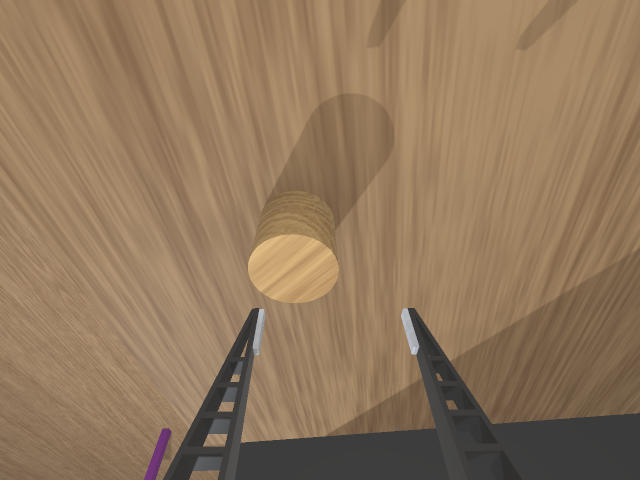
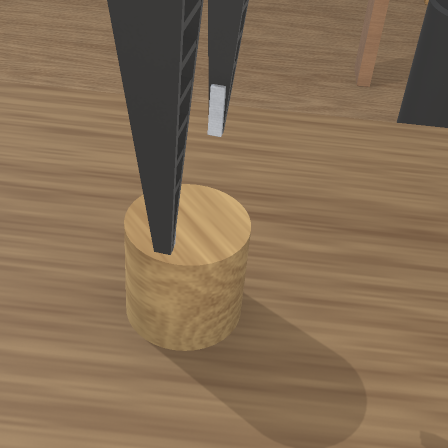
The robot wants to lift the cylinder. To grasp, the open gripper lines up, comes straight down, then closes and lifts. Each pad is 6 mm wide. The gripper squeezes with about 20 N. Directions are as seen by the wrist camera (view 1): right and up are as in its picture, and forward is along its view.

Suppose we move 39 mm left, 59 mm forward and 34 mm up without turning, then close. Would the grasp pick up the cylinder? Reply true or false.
false
